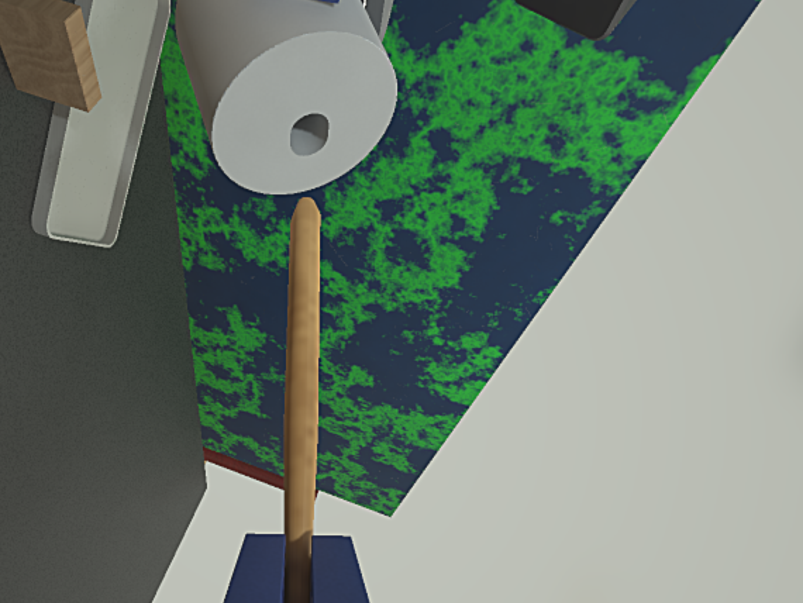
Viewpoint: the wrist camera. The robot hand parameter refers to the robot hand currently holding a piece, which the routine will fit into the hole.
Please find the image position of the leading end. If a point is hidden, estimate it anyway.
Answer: (305, 205)
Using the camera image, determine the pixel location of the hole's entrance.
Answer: (309, 135)
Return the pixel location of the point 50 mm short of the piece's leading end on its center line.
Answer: (301, 405)
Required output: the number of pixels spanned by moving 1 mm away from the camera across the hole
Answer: 3.0
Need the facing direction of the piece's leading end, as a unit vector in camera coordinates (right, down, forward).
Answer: [0.02, -0.94, 0.35]
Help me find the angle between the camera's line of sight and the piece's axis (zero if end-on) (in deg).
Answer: 50 deg
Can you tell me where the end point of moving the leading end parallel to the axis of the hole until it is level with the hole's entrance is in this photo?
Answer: (282, 144)
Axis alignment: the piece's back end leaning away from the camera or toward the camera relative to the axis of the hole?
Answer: Toward
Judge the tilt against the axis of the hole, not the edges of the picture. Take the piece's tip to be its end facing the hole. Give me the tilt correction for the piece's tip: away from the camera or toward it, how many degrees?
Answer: Toward the camera, 6°
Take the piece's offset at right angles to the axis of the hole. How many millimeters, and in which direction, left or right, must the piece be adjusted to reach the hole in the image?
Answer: 6.8 mm, right
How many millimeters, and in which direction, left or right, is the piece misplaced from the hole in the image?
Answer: 6.8 mm, left
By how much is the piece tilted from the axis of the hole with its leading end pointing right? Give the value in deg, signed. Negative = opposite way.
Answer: 17
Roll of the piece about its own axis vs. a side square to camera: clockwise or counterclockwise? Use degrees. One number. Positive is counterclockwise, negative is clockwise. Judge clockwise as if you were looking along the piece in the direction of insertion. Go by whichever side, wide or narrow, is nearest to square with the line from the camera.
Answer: -13
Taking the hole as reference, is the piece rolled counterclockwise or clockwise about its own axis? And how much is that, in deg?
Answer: Clockwise, 13 deg
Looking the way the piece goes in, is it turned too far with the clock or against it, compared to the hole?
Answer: With it
